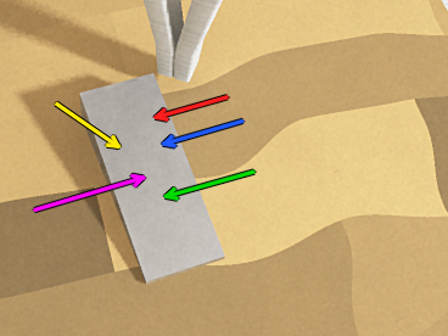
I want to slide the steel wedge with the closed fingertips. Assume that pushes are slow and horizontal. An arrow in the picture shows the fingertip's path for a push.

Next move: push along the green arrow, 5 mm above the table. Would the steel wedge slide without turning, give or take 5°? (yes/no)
no
